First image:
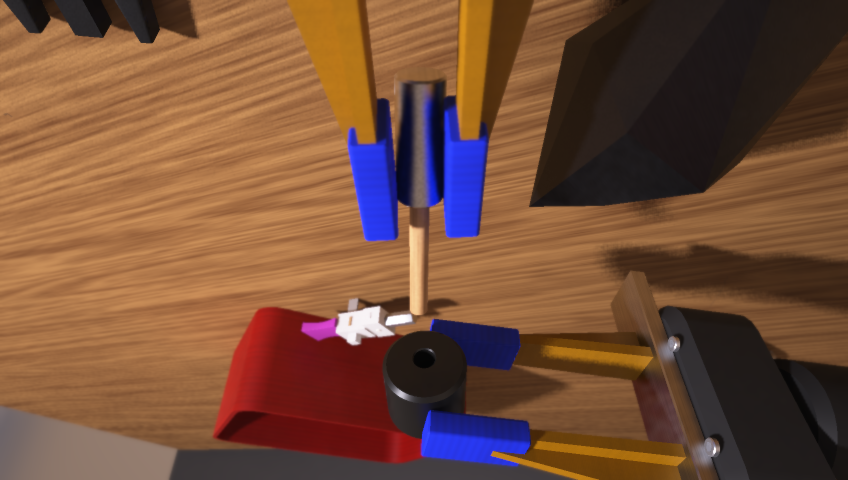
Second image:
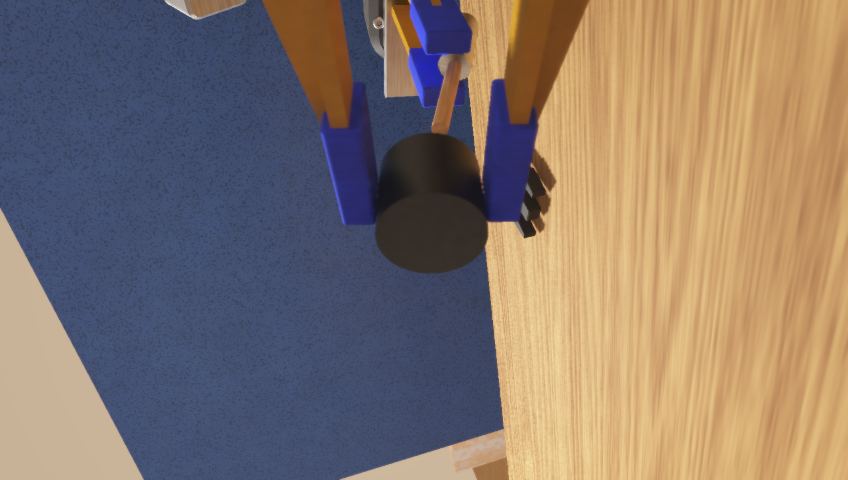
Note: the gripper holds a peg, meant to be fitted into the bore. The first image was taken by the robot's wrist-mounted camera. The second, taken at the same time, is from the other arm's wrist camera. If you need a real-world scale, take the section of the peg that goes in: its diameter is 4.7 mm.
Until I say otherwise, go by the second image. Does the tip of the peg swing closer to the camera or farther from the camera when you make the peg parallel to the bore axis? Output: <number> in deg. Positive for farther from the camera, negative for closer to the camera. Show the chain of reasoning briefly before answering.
Tip at (439, 129)
30 mm back along its center line: (453, 73)
If it were straight, that would be at (436, 76)
The difference has a component of 2.1 px closer to the camera
At about 2.96 px/mm, that's 2.1 / 2.96 = 0.7 mm
Its tail end leans asin(0.7 / 30) = 1° that way, so its tip points farther from the camera
=> -1
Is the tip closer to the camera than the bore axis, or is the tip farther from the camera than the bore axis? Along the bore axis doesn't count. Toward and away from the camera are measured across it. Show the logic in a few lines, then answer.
The second image: tip at (439, 129), bore at (435, 172)
The first image: tip at (418, 309), bore at (424, 357)
Let g be the gap along the axis, d the offset away from the second image's camera, and s the offset to the right in the second image
s ≈ 1.7 mm
In the second image it looks 11.5 mm out along the axis: 0.61 g - 0.79 d + 0.01 s = 11.5
In the first image it looks -0.8 mm across the axis (right is positive): -0.99 d + 0.13 s = -0.8
Solving: g = 20.2 mm, d = 1.0 mm
=> farther
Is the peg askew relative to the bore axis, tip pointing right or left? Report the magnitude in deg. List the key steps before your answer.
Tip at (439, 129)
30 mm back along its center line: (453, 73)
If it were straight, that would be at (436, 76)
The difference has a component of 16.9 px right
At about 3.2 px/mm, that's 16.9 / 3.2 = 5.3 mm
Its tail end leans asin(5.3 / 30) = 10° that way, so its tip points left
=> left, 10°
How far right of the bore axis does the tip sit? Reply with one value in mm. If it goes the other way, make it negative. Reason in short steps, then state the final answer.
Tip at (439, 129), bore at (435, 172)
Gap along the axis ≈ 20.1 mm
Pushed straight in, it lands at (442, 175)
Its miss has a component of 6.9 px right
Scale that way ≈ 4.07 px/mm
Offset = 6.9 / 4.07 = 1.7 mm
=> 1.7
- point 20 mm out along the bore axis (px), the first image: (422, 314)
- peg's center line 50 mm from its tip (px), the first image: (420, 130)
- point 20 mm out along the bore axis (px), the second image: (433, 127)
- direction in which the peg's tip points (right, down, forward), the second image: [-0.16, 0.73, -0.67]
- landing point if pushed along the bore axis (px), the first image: (421, 352)
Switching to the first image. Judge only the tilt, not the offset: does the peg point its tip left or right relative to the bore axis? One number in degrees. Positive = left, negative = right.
3
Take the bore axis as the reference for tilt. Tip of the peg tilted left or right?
Left
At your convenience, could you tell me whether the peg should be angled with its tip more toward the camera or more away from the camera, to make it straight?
Away
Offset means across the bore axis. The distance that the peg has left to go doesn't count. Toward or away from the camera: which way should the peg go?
Toward the camera
